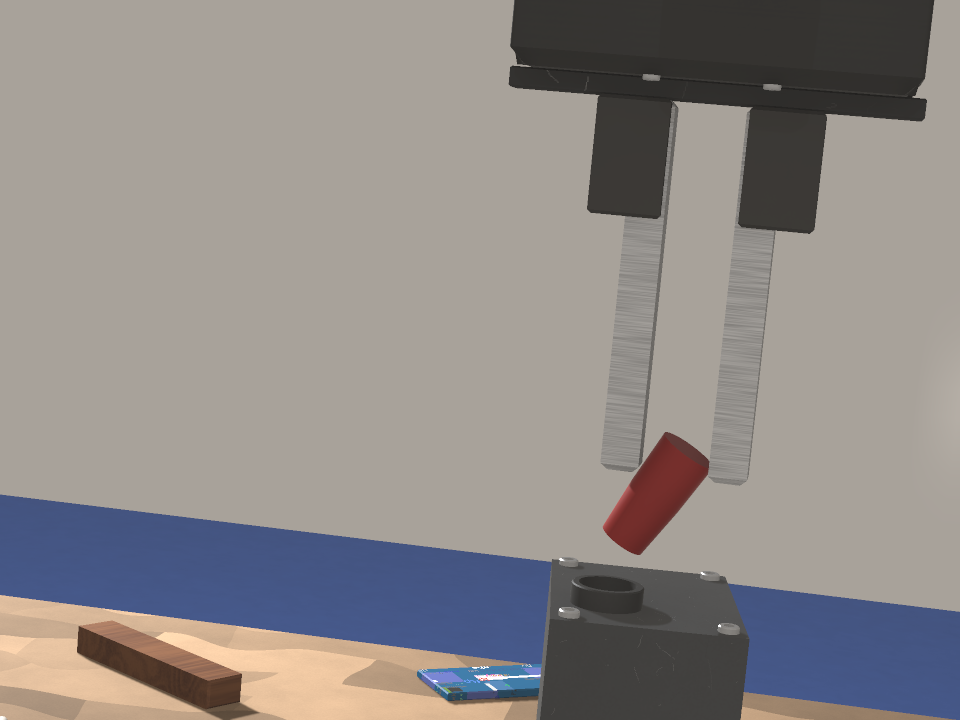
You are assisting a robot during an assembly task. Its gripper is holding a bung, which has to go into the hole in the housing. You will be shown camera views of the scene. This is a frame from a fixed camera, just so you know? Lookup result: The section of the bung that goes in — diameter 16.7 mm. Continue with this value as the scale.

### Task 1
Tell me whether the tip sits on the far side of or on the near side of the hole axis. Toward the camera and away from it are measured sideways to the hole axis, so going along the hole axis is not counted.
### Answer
far side
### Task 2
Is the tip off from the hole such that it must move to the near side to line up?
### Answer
yes
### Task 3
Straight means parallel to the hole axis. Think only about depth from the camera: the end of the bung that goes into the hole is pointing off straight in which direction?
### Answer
Away from the camera
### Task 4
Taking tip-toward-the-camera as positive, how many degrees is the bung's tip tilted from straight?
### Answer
-5 degrees
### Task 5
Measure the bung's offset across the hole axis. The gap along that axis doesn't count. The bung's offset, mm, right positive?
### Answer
2.8 mm
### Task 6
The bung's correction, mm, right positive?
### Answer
-2.8 mm
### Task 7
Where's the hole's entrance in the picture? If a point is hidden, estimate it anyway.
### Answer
(608, 583)
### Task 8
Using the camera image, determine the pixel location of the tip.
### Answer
(621, 539)
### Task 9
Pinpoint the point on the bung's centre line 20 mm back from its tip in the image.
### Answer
(660, 487)
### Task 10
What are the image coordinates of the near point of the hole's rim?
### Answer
(607, 590)
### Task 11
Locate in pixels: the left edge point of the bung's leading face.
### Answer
(602, 526)
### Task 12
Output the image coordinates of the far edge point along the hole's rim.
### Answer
(608, 576)
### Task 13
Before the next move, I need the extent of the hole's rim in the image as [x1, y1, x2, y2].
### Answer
[579, 576, 637, 591]
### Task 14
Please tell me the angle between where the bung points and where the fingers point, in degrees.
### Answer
30 deg
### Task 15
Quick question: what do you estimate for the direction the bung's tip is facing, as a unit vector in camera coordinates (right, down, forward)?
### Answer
[-0.56, 0.80, 0.22]
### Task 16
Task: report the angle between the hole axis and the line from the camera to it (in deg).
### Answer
76 deg
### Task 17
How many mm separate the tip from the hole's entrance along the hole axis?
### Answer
13.0 mm
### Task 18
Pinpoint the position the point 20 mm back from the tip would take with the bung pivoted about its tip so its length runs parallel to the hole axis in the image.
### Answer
(628, 474)
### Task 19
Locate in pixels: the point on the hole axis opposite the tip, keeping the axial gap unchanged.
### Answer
(612, 541)
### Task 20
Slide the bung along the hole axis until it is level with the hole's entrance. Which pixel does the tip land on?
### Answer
(617, 582)
